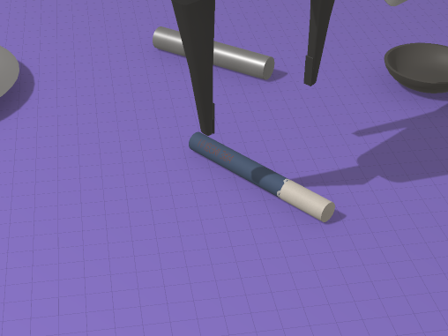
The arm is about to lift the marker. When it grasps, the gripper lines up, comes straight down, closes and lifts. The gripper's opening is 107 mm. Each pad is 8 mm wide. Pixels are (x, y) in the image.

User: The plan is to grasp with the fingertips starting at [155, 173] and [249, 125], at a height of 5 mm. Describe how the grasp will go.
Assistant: It's held firmly, and lifts cleanly.
